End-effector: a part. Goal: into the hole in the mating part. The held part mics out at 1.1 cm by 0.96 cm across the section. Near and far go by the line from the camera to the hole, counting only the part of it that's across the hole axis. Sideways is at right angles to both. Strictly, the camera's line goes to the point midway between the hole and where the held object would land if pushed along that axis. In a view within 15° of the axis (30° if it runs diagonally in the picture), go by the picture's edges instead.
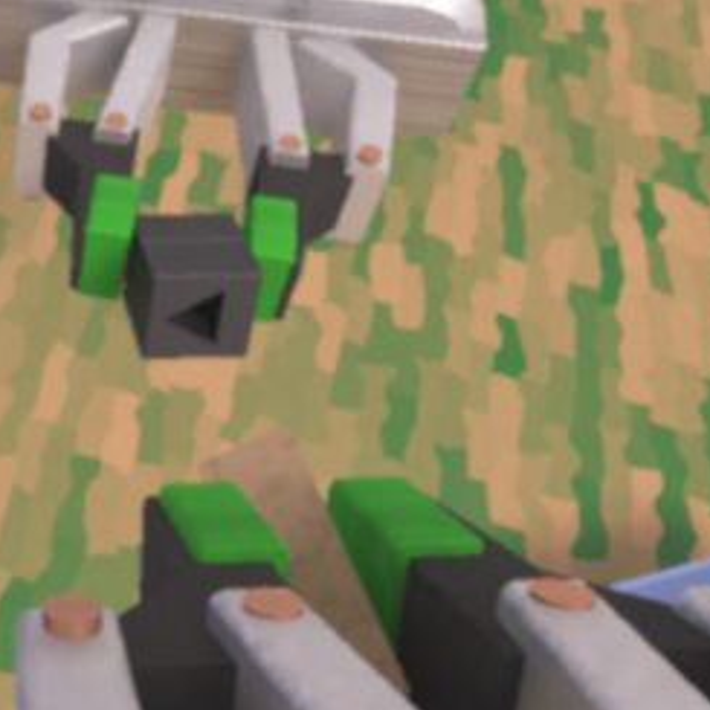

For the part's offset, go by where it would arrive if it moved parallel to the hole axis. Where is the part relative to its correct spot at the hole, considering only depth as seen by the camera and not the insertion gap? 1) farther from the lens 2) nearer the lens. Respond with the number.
2
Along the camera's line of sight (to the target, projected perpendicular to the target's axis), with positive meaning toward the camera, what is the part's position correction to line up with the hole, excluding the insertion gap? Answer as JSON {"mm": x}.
{"mm": -23.9}
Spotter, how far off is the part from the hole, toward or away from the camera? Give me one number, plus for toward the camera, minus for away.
+23.9 mm
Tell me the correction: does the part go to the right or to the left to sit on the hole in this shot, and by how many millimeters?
To the right, 1.0 millimeters
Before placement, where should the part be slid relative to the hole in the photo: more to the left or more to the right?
It should be slid more to the right.
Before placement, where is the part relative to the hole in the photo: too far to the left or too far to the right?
It's too far to the left.
